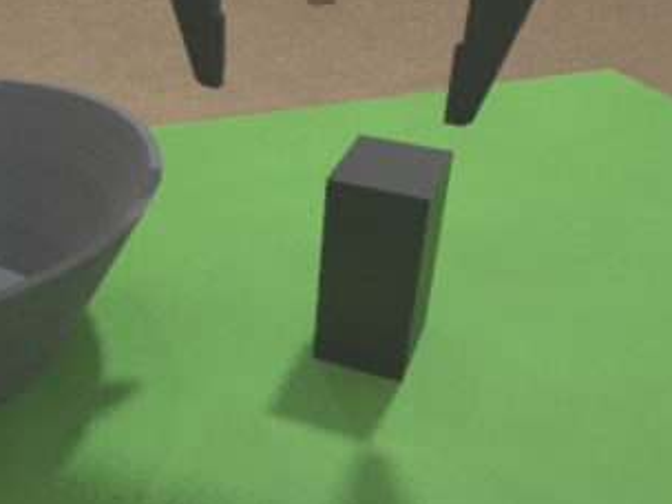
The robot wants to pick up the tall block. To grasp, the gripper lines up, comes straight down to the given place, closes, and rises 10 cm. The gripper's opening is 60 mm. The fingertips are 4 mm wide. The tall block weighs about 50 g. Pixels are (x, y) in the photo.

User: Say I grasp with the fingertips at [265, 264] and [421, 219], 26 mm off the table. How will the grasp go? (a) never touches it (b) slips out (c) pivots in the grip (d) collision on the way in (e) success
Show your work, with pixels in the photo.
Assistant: Way in: clear.
The fingers overlap it by 36 mm from their tips.
They meet a corner or a slope.
That's too steep for friction to hold.
Answer: b
